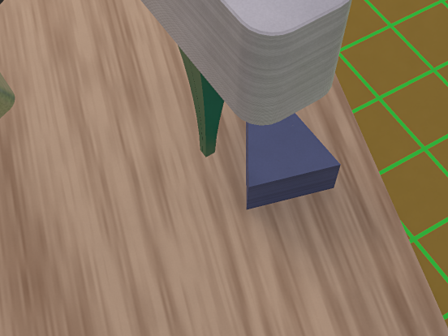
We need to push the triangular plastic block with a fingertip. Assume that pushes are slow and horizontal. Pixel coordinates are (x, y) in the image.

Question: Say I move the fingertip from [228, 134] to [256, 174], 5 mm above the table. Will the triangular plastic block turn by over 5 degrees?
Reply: Yes.
